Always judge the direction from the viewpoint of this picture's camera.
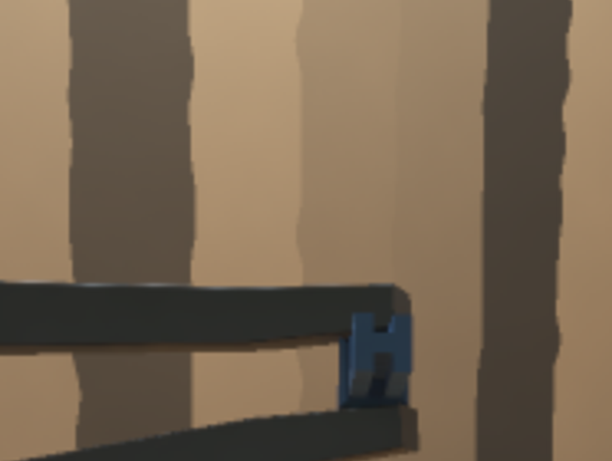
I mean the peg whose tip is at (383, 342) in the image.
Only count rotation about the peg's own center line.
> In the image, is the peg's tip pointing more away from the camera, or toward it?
toward
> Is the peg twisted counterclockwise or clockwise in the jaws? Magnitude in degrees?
clockwise, 4°
